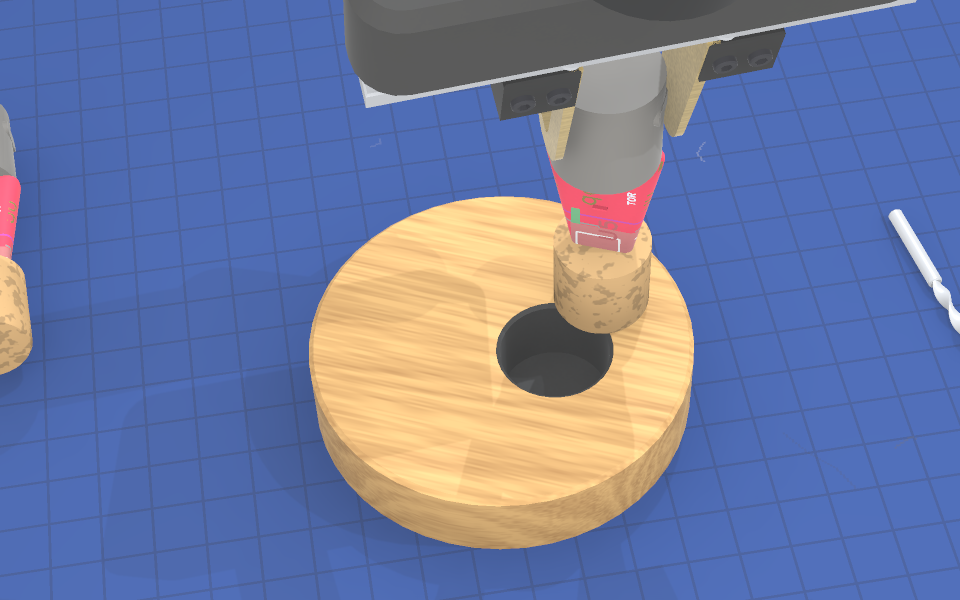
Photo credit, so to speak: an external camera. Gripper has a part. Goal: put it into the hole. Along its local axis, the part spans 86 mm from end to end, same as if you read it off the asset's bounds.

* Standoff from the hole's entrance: 1.7 mm
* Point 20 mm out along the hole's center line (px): (554, 302)
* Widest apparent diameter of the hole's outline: 110 px
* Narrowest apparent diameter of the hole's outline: 88 px
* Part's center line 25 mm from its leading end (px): (602, 238)
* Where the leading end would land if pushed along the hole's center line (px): (600, 301)

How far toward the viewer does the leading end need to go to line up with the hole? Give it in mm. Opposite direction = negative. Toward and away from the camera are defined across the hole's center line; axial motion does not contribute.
16.2

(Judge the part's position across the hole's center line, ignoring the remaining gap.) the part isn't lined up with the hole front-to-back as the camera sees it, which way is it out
back, away from the camera

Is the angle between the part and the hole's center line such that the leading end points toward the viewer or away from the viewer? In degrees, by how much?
0.0°
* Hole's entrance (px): (554, 349)
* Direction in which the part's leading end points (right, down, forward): [0.03, 0.61, 0.79]
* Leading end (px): (600, 297)
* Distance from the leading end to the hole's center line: 20.2 mm
